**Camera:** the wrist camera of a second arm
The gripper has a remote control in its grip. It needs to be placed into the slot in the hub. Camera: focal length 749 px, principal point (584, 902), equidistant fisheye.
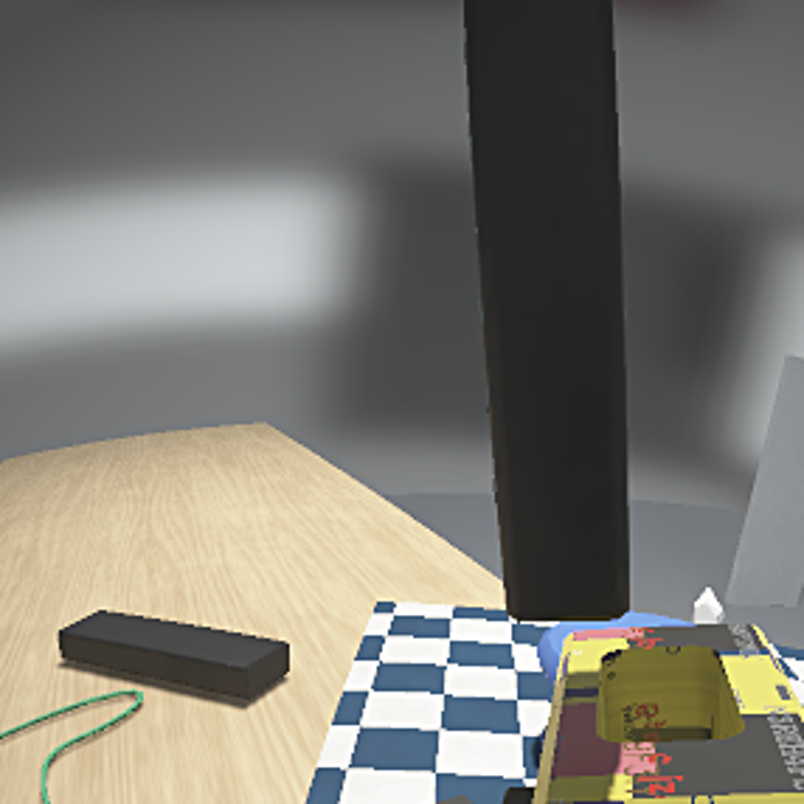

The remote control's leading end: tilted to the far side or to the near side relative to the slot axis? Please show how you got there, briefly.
Leading end at (573, 583)
50 mm back along its center line: (557, 247)
If it were straight, that would be at (540, 252)
The difference has a component of 5.0 px to the near side
At about 1.41 px/mm, that's 5.0 / 1.41 = 3.5 mm
Its back end leans asin(3.5 / 50) = 4° that way, so its leading end points to the far side
Answer: Far side
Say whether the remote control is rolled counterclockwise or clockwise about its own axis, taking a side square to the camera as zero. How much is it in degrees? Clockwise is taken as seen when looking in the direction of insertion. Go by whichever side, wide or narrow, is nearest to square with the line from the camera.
Clockwise, 4°
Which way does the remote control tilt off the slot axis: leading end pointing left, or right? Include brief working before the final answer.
Leading end at (573, 583)
50 mm back along its center line: (557, 247)
If it were straight, that would be at (540, 252)
The difference has a component of 19.2 px right
At about 7.67 px/mm, that's 19.2 / 7.67 = 2.5 mm
Its back end leans asin(2.5 / 50) = 3° that way, so its leading end points left
Answer: Left
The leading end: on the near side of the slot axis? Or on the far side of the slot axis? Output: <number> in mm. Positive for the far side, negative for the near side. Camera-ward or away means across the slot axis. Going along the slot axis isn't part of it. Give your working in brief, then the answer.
Leading end at (573, 583), slot at (664, 687)
Gap along the axis ≈ 17.8 mm
Pushed straight in, it lands at (583, 691)
Its miss has a component of 0.1 px to the far side
Scale that way ≈ 2.38 px/mm
Offset = 0.1 / 2.38 = 0.0 mm
Answer: 0.0
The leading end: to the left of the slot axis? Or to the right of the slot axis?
Left
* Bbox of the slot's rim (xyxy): [595, 644, 749, 745]
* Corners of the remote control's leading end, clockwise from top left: (536, 555), (619, 553), (621, 620), (514, 623)
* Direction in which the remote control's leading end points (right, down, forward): [0.04, 0.74, 0.68]
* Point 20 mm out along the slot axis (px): (659, 564)
